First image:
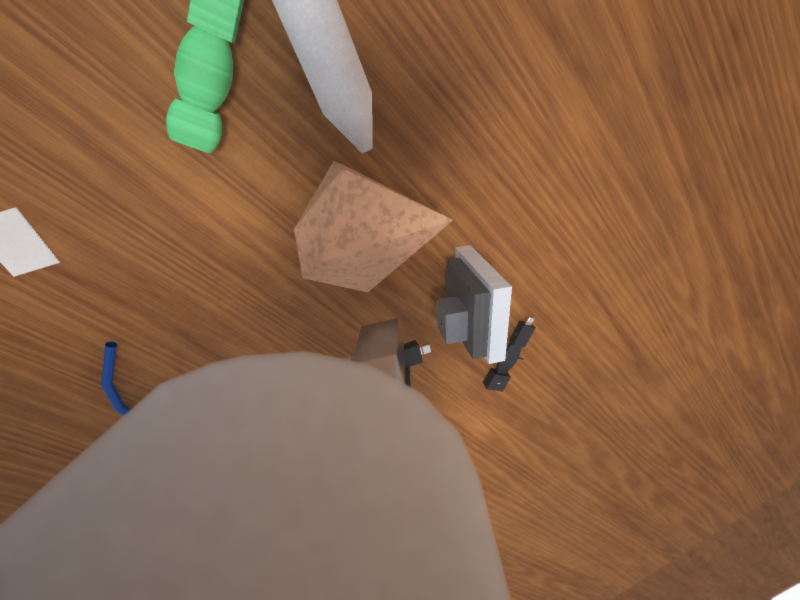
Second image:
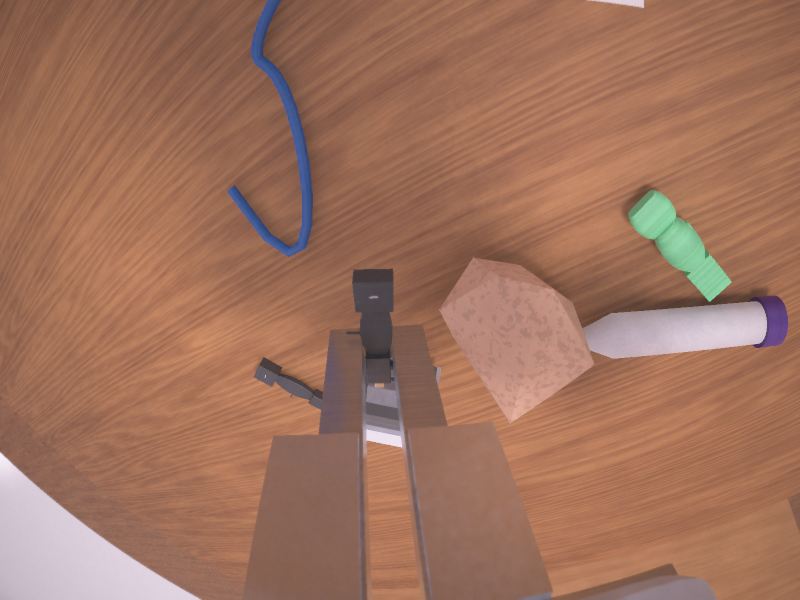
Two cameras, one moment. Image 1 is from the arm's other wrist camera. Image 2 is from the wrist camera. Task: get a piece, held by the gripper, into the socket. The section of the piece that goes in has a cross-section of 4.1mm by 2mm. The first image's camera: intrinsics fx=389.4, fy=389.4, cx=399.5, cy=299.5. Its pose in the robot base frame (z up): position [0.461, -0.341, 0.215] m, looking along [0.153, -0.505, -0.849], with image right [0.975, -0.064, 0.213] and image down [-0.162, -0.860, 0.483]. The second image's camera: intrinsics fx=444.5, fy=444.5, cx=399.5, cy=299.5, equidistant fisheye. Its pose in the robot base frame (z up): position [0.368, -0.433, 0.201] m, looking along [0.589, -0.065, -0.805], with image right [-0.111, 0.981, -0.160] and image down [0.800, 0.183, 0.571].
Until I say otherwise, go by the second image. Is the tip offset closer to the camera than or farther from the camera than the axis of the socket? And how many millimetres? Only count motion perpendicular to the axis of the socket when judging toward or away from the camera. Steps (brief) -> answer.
The second image: tip at (379, 385), socket at (389, 377)
The first image: tip at (429, 347), socket at (441, 321)
Let g be the gap along the axis, d the offset away from the second image's camera, and s the offset to the right in the second image
s ≈ -3.5 mm
In the second image it looks -3.4 mm out along the axis: 0.69 g + 0.72 d + 0.01 s = -3.4
In the first image it looks 7.1 mm out along the axis: 0.97 g + 0.21 d - 0.12 s = 7.1
Solving: g = 10.0 mm, d = -14.2 mm
Answer: closer, 14.2 mm

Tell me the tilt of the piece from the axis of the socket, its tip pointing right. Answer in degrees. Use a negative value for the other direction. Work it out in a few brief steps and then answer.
Tip at (379, 385)
50 mm back along its center line: (373, 284)
If it were straight, that would be at (392, 278)
The difference has a component of 18.0 px left
At about 3.17 px/mm, that's 18.0 / 3.17 = 5.7 mm
Its back end leans asin(5.7 / 50) = 7° that way, so its tip points right
Answer: 7

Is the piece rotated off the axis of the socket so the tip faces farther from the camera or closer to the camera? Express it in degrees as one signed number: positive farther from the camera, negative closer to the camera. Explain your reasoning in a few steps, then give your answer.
If it were straight, the piece would be seen about 43° from end-on
It's seen about 38° from end-on
Its back end leans 43 - 38 = 5° closer to the camera, so its tip points farther from the camera
Answer: 5

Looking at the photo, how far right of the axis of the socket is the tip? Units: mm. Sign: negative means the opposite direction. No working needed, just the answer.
-3.5

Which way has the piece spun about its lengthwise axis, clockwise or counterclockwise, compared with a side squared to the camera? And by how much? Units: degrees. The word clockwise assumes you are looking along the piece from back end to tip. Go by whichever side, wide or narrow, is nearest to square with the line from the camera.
Unclear from this view: somewhere between 26° clockwise and 8° counterclockwise. A closer look or another angle would help.

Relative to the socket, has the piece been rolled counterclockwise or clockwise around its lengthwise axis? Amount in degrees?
Can't tell exactly from this view: probably between 8° clockwise and 26° counterclockwise. I'd look again from closer, or from another side.

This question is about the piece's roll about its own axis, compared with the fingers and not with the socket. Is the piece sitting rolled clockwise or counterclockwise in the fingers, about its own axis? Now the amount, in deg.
Can't tell exactly from this view: somewhere between 17° clockwise and 17° counterclockwise. I'd look again from closer, or from another side.

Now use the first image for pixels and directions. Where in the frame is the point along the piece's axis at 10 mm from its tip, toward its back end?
(408, 354)

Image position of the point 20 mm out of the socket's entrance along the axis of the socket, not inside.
(399, 329)

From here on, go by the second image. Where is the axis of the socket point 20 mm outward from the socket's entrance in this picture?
(394, 343)

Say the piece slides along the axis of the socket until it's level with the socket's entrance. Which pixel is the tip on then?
(377, 401)

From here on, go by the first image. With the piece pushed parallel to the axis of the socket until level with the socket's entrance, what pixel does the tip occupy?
(451, 343)

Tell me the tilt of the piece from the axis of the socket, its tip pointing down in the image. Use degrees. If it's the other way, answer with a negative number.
-8
